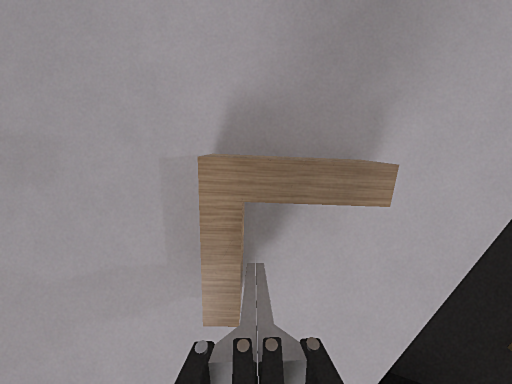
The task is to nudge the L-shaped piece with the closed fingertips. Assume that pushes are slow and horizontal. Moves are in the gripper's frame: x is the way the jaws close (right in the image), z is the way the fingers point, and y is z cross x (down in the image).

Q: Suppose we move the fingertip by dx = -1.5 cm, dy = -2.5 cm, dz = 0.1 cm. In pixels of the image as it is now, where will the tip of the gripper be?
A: [230, 240]

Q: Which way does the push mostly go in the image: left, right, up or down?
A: up

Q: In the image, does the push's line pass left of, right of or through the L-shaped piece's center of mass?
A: Left of it

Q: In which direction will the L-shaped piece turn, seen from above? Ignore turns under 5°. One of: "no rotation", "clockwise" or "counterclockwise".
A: clockwise
